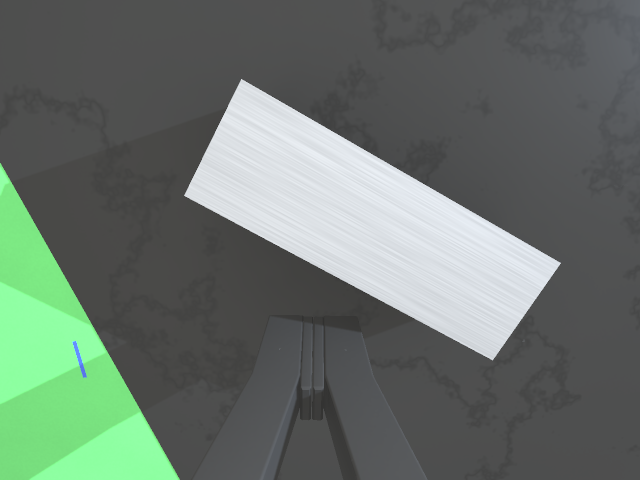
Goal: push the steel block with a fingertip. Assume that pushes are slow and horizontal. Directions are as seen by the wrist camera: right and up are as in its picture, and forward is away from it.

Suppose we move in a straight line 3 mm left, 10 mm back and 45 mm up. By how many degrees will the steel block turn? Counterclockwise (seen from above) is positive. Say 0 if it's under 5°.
-30

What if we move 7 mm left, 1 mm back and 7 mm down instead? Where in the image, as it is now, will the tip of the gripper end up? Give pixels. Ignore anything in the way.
(285, 360)
